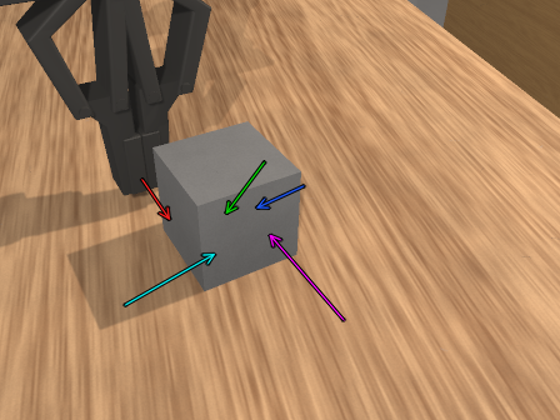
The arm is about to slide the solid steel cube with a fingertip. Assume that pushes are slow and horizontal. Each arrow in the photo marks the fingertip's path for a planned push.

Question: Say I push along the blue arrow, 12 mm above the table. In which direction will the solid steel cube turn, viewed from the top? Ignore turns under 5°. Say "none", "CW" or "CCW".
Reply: none
